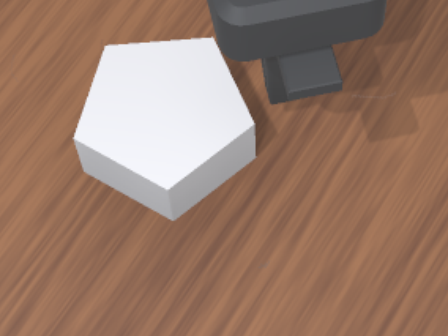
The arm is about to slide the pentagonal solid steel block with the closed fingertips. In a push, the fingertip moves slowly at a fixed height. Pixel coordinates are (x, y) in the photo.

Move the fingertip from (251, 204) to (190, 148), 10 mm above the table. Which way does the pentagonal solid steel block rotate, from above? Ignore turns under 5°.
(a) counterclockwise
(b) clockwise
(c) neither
c
